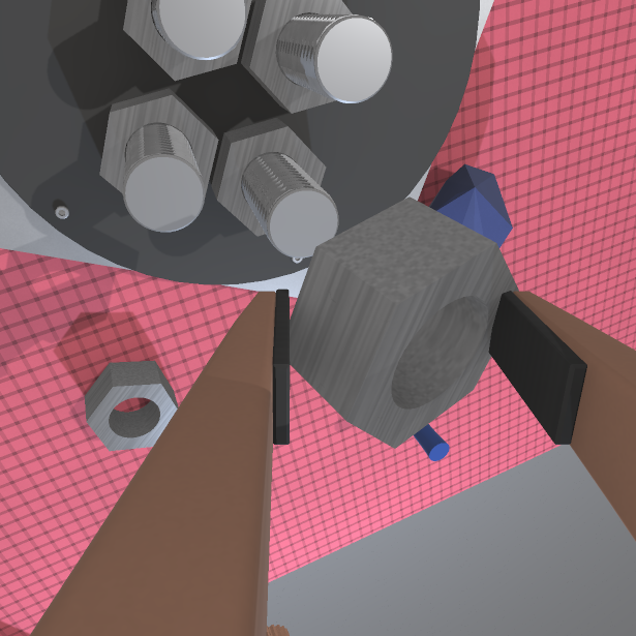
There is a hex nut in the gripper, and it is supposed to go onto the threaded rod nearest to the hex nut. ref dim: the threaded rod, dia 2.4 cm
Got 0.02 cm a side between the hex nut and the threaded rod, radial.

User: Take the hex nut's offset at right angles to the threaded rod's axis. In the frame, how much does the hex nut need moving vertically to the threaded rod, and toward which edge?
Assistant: 7.0 mm, toward the bottom edge
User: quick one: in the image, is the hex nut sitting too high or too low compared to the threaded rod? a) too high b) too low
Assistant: a
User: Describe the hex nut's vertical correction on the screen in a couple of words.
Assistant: Move it down
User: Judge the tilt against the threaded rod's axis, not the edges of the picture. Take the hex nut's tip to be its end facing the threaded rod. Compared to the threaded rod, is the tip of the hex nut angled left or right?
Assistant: Left.
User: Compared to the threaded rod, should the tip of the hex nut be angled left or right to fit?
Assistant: Right.
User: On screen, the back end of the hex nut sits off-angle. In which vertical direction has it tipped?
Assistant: Down
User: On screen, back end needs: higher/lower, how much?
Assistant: Higher, 8°
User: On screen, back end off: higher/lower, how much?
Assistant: Lower, 8°
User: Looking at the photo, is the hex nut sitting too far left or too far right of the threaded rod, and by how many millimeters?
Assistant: Too far left, 4.0 mm
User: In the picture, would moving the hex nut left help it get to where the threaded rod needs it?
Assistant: No
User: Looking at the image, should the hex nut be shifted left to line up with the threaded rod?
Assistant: No
